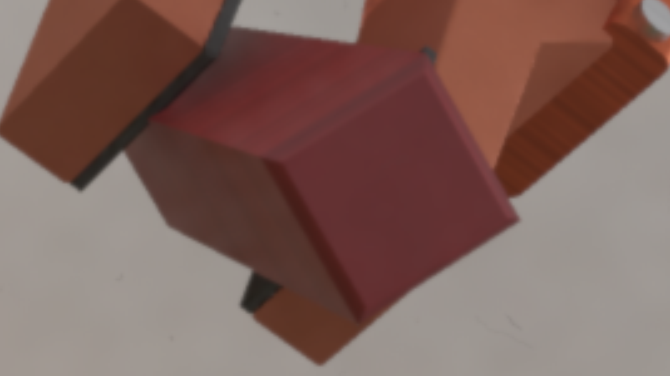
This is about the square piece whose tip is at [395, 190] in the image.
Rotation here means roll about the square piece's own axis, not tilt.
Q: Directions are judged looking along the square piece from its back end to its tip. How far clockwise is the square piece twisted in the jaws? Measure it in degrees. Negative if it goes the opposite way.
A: -23
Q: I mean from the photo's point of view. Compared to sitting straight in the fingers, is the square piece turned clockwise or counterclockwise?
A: Clockwise
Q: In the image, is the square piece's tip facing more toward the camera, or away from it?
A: Toward
